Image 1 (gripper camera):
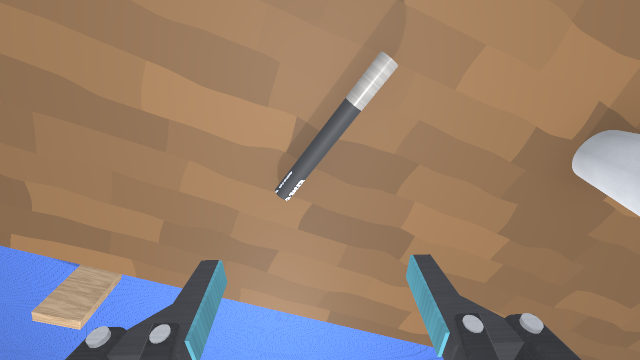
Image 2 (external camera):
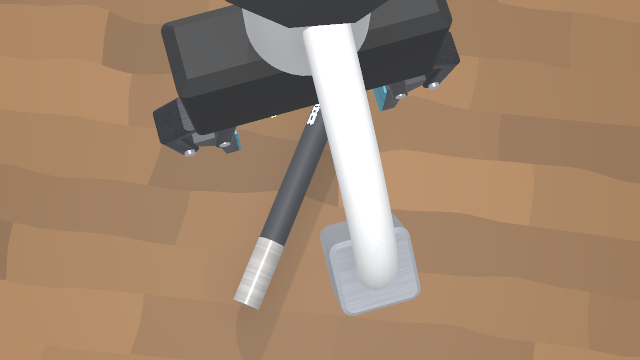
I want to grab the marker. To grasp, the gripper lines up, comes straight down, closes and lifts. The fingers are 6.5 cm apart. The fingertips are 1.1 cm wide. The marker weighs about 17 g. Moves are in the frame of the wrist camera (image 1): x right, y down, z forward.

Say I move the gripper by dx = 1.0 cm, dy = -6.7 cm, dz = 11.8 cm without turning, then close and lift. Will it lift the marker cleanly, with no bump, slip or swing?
No

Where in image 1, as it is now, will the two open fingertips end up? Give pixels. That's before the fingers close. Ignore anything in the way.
(290, 136) and (371, 135)

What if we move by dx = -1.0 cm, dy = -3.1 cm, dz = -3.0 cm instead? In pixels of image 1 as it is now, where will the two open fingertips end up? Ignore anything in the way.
(138, 183) and (408, 177)
